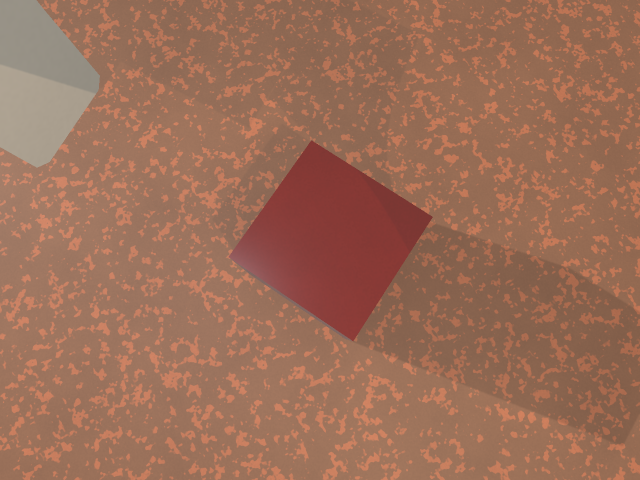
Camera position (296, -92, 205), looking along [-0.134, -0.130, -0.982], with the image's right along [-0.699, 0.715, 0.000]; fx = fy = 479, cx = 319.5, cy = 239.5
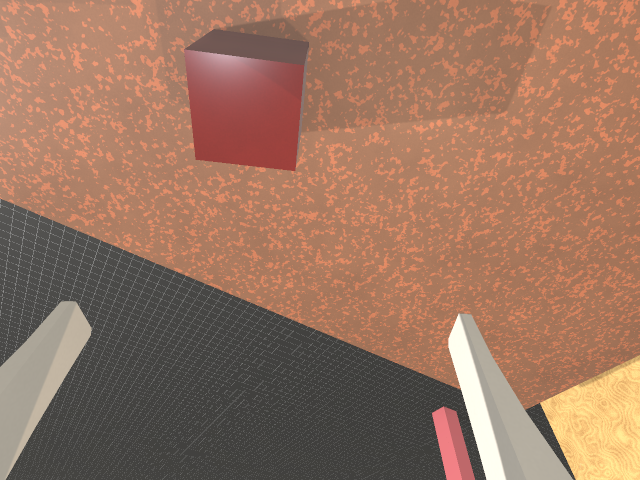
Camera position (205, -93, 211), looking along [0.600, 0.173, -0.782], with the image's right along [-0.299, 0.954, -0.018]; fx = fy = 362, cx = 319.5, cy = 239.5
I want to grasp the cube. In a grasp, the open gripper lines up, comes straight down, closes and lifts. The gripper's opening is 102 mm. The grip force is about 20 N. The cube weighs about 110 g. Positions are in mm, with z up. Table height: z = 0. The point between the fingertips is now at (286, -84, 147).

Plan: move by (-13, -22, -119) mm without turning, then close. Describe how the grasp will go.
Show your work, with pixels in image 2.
Open fingertips: (159, 102) and (363, 109)
Their height above the table: 28 mm
Way in: clear.
The fingers overlap it by 21 mm from their tips.
Width at the pads: 49 mm
Once gripped, the pads press on it head-on.
Weight: about 110 g
Center of mass: (254, 99), 2 mm horizontally from the middle of where it's gripped
The pads can hold that.
Answer: It's held firmly, and lifts cleanly.
